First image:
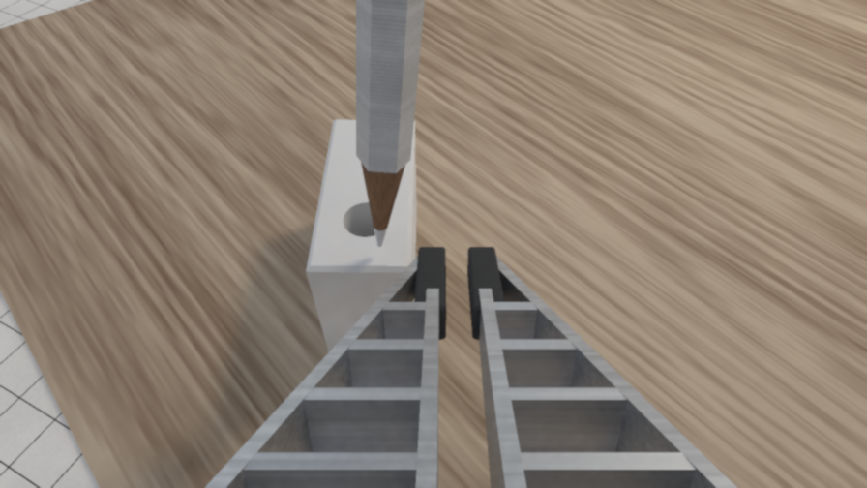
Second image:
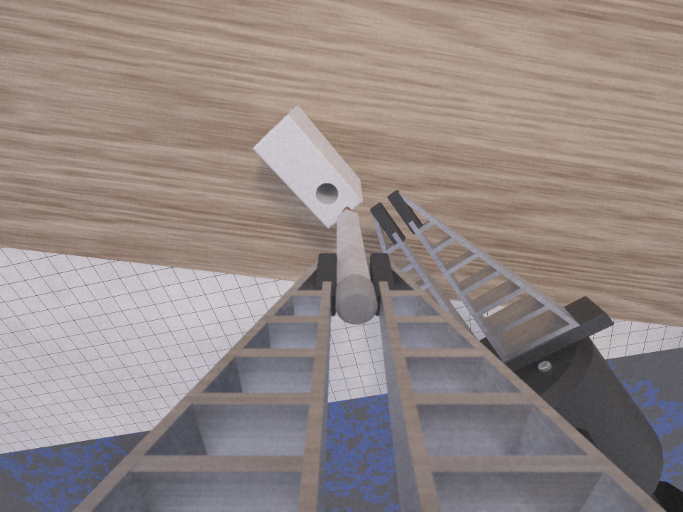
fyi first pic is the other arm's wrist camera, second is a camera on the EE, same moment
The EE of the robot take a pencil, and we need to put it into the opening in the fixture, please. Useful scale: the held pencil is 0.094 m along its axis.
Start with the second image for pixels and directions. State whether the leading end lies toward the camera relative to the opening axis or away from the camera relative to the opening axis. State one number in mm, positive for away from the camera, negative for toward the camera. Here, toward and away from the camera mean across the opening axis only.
4.7

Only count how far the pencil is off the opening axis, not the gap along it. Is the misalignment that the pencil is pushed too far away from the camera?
Yes

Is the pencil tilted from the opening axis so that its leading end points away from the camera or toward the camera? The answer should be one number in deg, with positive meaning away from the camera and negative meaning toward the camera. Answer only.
7

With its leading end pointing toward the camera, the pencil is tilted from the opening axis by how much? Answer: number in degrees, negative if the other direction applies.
-7

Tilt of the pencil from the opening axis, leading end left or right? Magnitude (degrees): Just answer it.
Left, 1 deg
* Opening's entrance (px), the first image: (366, 219)
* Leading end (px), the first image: (379, 245)
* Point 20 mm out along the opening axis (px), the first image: (358, 151)
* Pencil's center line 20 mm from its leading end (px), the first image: (383, 170)
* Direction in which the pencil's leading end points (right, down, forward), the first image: [-0.11, 0.69, 0.72]
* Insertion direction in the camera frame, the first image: [-0.03, 0.63, 0.78]
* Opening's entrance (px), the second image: (327, 193)
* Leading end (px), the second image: (346, 206)
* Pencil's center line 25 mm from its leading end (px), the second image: (348, 221)
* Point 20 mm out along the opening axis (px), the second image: (325, 209)
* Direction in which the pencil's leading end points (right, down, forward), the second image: [-0.02, -0.37, 0.93]
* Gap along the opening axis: 2.9 mm
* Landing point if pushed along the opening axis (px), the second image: (346, 204)
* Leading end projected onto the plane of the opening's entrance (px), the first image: (380, 253)

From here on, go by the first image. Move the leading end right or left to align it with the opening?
Left

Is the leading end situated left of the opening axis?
No
